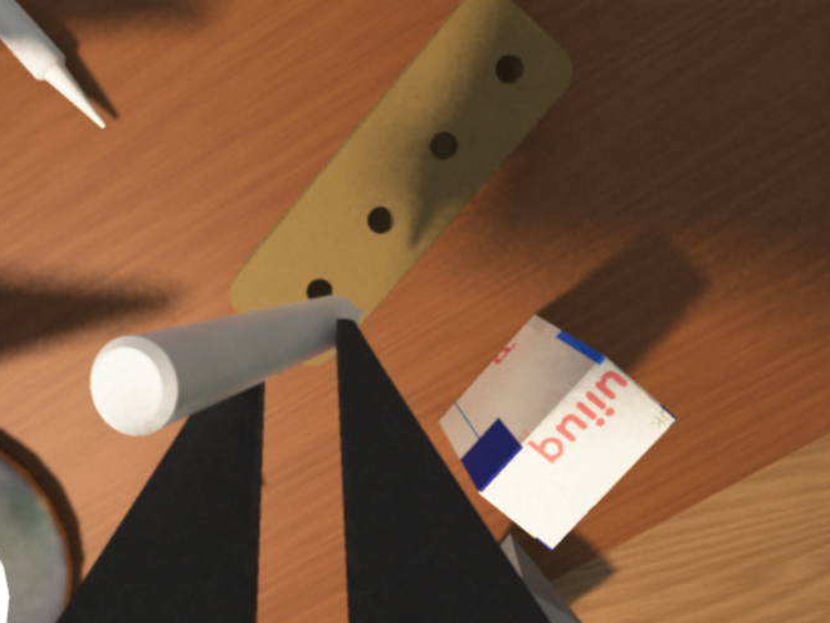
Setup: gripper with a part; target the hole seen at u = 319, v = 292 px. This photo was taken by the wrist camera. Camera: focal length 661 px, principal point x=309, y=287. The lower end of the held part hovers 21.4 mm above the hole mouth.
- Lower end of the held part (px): x=361, y=311
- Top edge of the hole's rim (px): x=319, y=278
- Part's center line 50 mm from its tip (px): x=272, y=340
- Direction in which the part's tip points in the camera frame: [0.33, -0.05, 0.94]
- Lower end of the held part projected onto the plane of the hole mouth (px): x=353, y=293
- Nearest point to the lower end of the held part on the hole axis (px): x=322, y=309
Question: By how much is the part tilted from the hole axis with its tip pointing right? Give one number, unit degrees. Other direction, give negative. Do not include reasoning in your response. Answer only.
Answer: 20
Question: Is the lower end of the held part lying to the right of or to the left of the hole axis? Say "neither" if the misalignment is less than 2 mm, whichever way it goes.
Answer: Right
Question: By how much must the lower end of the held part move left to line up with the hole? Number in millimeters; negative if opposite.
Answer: 8.3
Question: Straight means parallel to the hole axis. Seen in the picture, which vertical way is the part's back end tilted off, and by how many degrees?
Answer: Up, 6°
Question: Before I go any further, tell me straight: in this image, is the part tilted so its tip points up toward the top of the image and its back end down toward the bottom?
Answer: No
